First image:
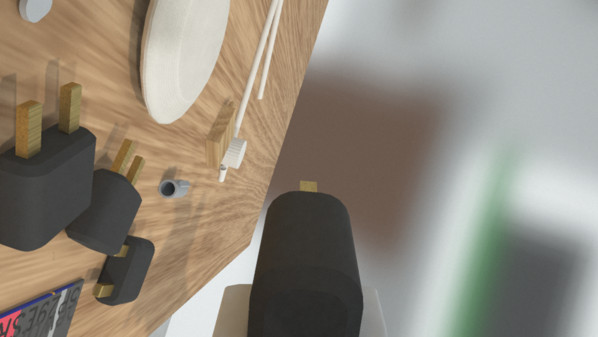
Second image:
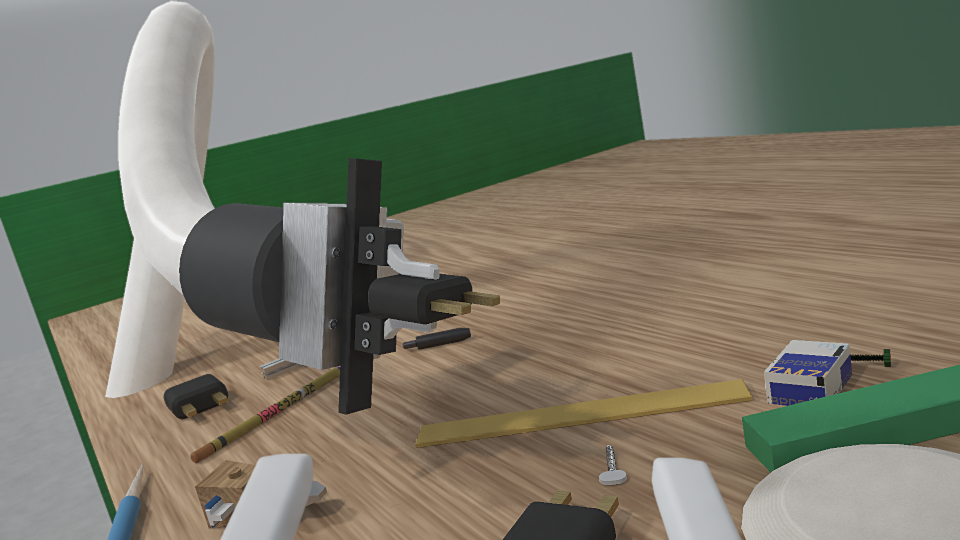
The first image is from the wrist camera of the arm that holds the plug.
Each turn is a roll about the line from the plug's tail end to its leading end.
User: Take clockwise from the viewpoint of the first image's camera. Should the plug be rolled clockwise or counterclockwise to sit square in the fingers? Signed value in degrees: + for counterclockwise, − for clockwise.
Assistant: 5
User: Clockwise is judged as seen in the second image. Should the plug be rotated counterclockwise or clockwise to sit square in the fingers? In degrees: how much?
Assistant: 5° clockwise
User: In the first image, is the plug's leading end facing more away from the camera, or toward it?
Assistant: away
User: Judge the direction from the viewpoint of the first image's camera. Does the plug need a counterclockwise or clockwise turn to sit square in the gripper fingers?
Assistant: counterclockwise
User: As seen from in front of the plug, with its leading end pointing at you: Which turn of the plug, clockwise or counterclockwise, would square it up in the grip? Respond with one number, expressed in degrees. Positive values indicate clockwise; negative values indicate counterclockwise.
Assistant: 5
